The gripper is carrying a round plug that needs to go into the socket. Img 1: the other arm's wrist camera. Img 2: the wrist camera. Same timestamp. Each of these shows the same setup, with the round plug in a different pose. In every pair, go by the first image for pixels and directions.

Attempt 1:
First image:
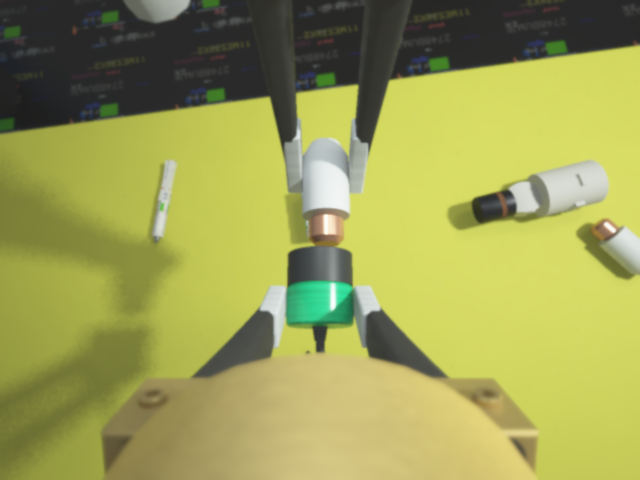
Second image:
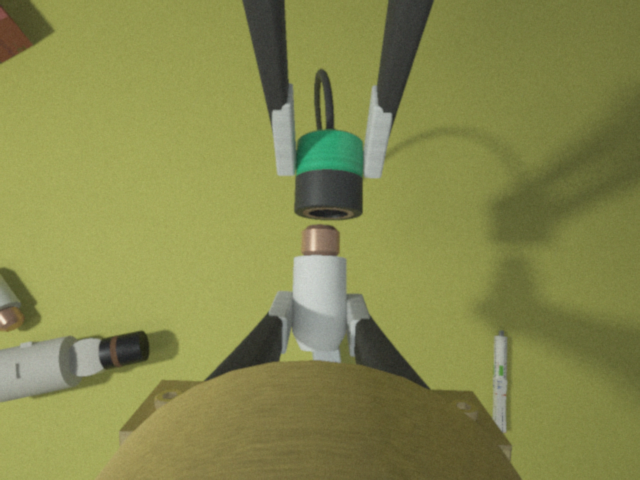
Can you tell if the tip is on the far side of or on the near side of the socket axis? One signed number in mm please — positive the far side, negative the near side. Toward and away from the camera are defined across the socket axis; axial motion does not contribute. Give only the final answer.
2.1
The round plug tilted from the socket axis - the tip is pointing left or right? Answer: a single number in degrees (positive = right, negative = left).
1
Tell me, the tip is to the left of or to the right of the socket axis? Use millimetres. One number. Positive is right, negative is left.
3.0

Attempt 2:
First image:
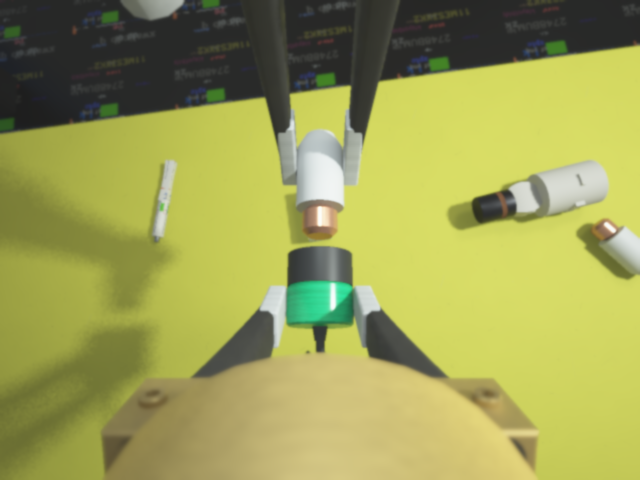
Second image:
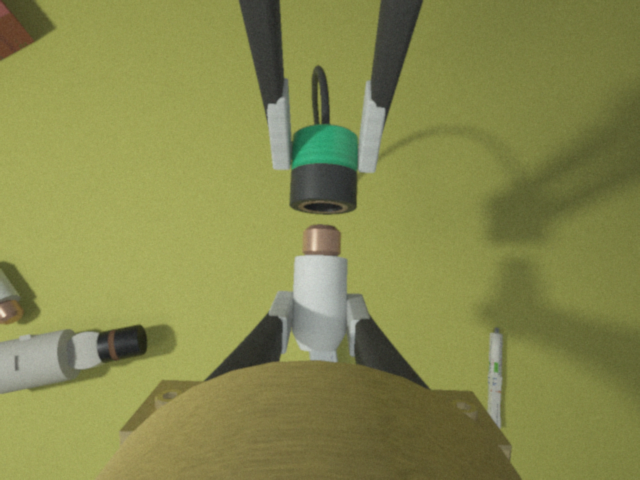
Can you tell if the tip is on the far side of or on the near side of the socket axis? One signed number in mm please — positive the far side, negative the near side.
0.0
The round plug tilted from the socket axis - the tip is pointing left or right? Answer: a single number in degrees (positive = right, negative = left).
0
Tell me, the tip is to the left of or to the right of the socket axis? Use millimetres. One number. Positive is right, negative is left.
0.0

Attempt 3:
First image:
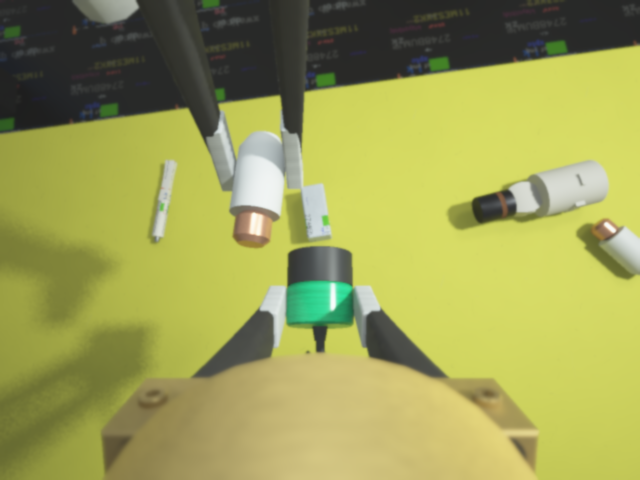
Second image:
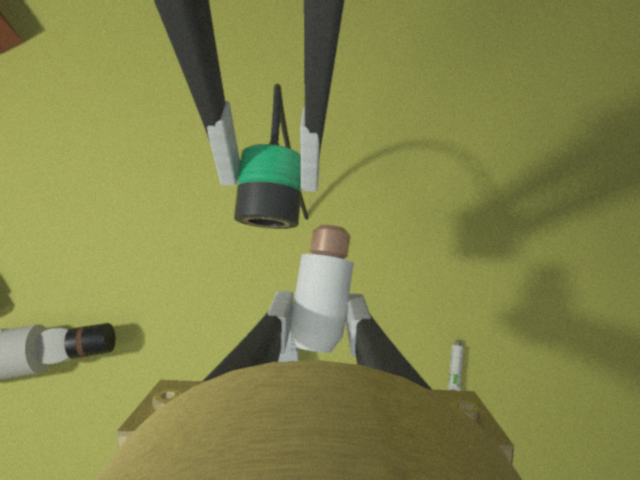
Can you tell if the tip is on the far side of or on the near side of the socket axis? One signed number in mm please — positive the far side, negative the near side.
-7.0
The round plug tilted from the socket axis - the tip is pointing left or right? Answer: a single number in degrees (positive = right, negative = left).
-5
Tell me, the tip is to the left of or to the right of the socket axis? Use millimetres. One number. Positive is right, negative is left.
-31.0

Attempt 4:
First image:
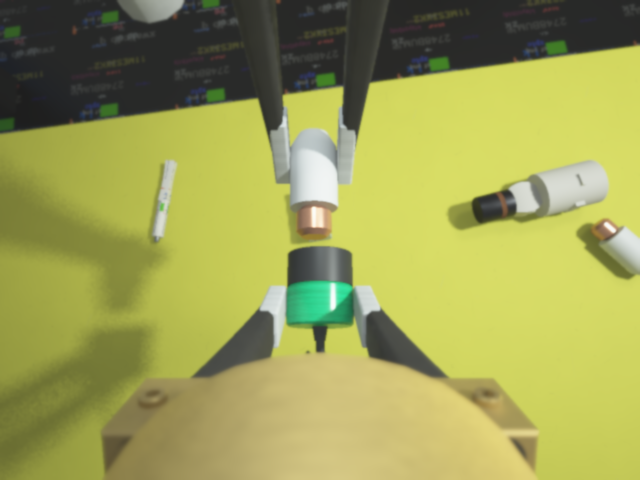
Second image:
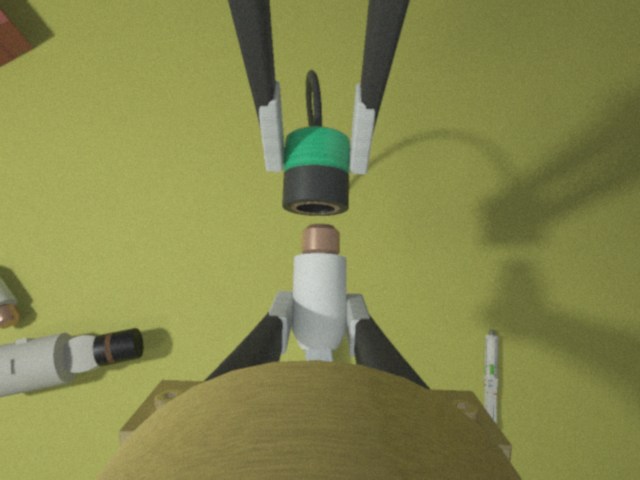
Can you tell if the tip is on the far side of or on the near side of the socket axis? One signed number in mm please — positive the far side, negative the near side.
-0.3
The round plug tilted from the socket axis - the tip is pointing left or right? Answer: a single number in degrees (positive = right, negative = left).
1
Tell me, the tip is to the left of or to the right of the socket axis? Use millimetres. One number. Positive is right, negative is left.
-2.7
